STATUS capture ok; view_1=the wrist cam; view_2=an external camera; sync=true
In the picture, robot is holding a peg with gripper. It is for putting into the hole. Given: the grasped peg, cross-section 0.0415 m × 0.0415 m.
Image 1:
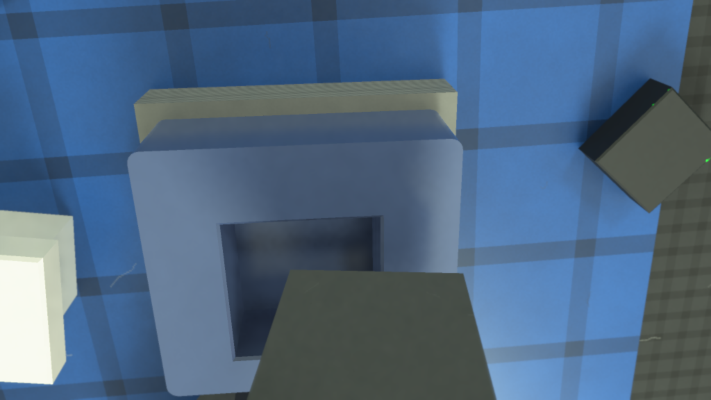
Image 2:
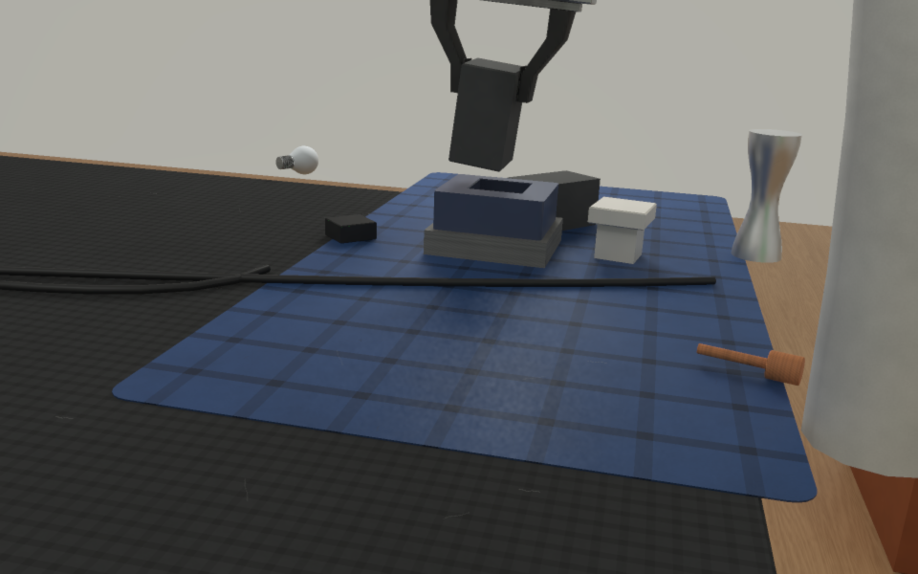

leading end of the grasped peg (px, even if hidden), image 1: (375, 343)
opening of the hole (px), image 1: (304, 291)
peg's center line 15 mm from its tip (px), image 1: (374, 379)
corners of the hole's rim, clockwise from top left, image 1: (219, 225), (380, 218), (381, 350), (235, 358)
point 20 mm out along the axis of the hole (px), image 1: (304, 334)
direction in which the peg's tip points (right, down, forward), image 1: [0.05, -0.34, 0.94]
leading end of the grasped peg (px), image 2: (481, 161)
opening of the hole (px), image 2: (500, 185)
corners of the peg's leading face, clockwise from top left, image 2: (450, 161), (464, 151), (510, 161), (499, 172)
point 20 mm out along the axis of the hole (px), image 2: (501, 160)
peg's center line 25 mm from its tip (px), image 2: (485, 129)
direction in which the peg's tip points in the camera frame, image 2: [-0.14, 0.91, 0.39]
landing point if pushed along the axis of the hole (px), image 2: (479, 182)
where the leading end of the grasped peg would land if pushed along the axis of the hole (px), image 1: (369, 307)

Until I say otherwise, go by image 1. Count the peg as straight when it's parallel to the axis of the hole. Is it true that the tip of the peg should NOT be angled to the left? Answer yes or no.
no

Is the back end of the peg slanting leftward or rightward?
It slants leftward.

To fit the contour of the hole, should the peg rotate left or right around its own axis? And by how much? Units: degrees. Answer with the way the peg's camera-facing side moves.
1.2° left

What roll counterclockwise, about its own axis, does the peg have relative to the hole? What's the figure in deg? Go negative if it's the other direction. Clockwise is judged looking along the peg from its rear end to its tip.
-1.2

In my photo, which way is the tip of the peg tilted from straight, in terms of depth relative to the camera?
Away from the camera

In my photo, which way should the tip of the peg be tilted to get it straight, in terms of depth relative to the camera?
Toward the camera

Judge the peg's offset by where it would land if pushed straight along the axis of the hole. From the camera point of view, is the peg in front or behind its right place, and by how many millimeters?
Behind, 7 mm

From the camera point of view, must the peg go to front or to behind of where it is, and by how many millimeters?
To front, 7 mm
